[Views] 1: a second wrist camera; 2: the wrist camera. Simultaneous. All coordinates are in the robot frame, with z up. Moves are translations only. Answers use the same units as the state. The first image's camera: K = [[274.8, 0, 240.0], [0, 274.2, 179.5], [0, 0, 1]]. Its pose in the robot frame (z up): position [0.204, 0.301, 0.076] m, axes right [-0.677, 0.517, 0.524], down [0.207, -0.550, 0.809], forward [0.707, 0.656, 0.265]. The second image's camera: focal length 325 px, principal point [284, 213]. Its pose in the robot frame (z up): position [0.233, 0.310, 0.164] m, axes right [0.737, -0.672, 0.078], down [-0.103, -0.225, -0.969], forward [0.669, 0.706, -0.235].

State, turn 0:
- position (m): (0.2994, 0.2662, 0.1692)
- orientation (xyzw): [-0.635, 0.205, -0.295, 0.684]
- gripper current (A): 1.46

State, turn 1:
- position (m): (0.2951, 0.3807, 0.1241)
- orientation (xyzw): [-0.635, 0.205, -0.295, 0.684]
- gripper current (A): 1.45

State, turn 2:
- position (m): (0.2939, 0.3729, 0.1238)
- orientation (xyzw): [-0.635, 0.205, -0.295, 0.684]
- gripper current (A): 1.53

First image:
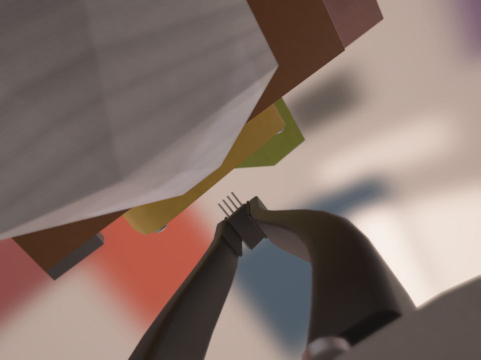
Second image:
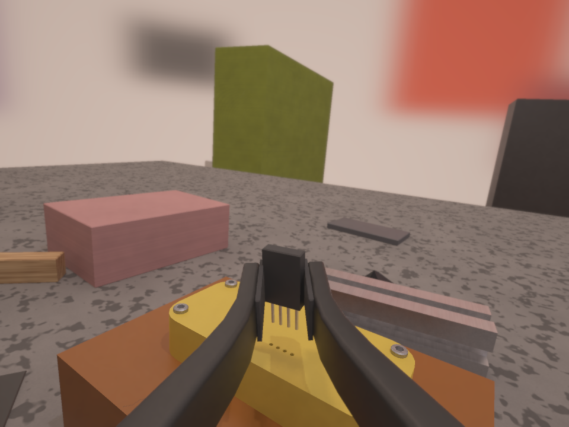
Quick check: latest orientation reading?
[-0.635, 0.205, -0.295, 0.684]
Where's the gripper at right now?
(0.2939, 0.3729, 0.1238)
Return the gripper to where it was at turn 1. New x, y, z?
(0.2951, 0.3807, 0.1241)
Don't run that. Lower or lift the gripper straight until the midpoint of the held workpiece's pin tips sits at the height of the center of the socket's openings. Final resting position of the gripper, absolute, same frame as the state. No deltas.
(0.2939, 0.3729, 0.1142)
